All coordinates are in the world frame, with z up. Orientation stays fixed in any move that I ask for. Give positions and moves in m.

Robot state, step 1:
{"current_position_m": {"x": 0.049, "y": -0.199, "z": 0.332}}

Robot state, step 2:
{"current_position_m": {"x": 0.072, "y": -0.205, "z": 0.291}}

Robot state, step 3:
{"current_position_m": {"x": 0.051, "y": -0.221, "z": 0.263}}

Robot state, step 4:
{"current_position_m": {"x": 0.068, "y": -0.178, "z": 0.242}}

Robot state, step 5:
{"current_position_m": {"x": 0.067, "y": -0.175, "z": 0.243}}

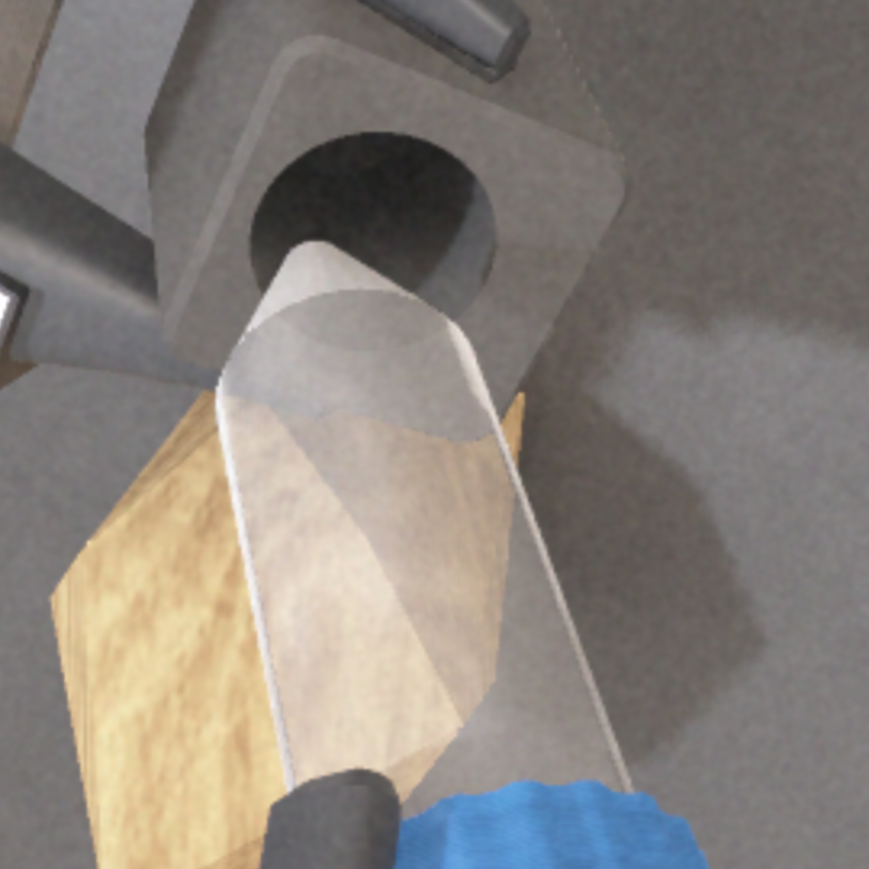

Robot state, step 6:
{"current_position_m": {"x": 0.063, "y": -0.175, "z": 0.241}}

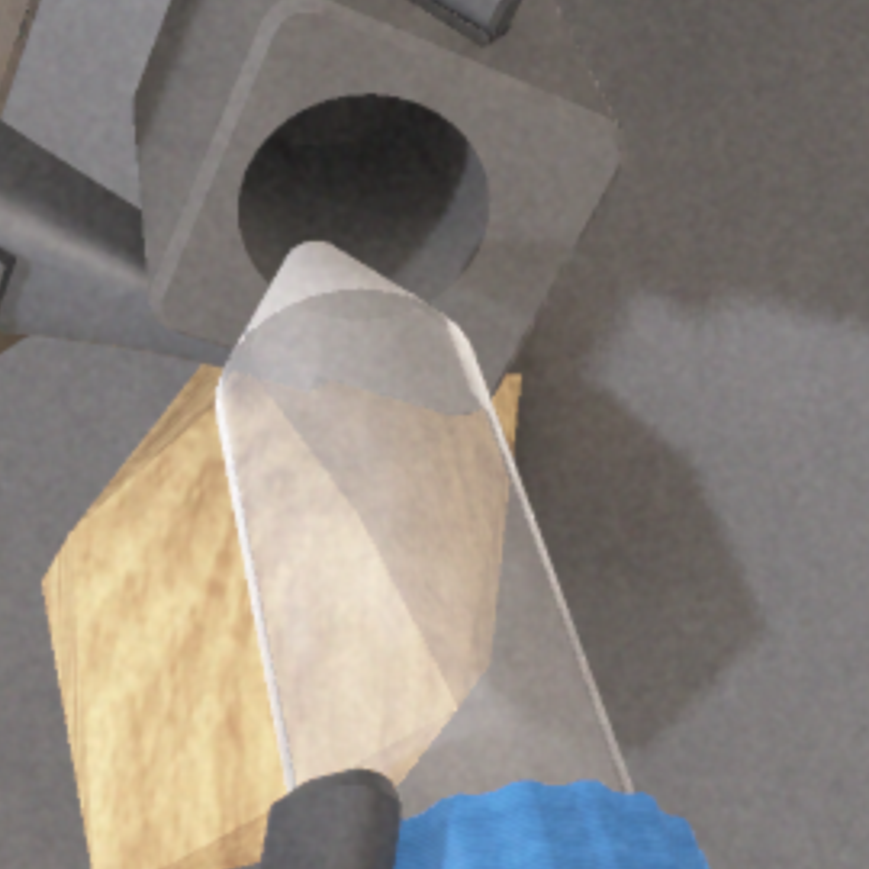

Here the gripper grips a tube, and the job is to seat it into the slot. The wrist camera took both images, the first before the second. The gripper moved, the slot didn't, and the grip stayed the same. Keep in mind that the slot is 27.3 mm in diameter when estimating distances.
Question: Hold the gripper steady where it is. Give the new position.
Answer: {"x": 0.063, "y": -0.175, "z": 0.241}
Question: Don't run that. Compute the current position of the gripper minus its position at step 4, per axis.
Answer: {"x": -0.005, "y": 0.003, "z": -0.001}
